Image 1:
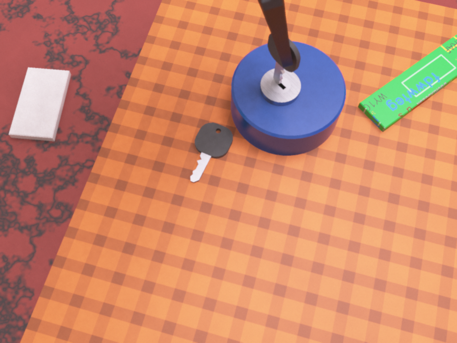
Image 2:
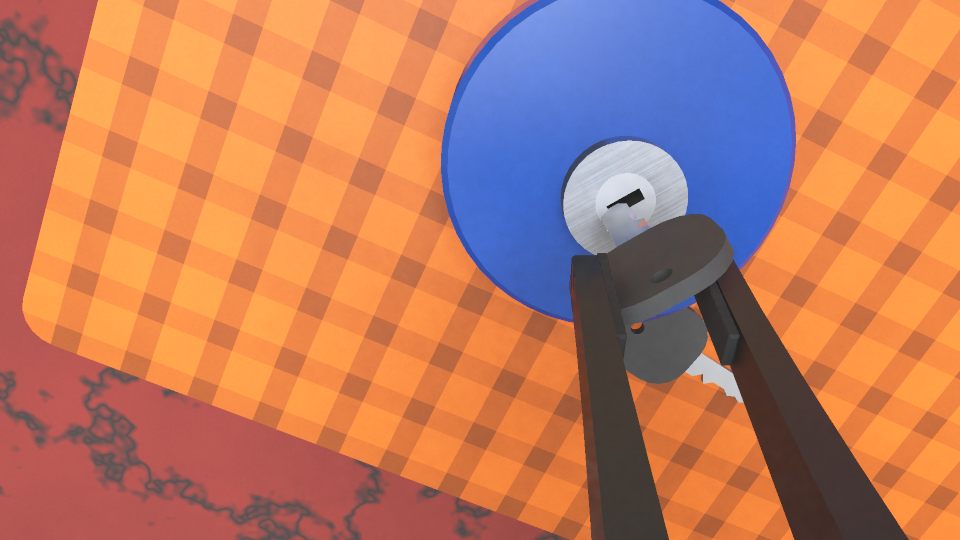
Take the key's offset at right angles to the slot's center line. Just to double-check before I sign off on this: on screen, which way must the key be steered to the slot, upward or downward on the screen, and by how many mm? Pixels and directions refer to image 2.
Upward, 1.8 mm

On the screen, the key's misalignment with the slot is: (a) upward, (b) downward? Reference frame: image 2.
(b) downward

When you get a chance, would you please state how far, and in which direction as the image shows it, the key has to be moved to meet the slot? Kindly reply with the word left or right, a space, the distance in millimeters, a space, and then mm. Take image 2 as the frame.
right 2.2 mm

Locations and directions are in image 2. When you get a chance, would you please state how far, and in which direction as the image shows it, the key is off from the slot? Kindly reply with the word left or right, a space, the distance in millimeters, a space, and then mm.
left 2.2 mm

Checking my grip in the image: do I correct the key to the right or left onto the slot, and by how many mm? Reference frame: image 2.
Right, 2.2 mm

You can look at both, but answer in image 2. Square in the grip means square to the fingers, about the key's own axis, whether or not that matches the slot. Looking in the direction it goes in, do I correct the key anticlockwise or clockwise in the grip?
clockwise
